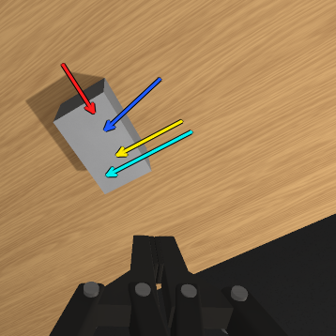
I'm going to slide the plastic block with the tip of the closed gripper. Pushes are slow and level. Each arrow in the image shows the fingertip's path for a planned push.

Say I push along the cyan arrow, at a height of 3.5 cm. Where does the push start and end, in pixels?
From (191, 132) to (107, 175)

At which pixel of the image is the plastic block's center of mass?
(104, 136)

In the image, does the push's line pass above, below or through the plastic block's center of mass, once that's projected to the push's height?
Below it

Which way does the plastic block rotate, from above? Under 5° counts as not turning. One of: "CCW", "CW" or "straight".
CW
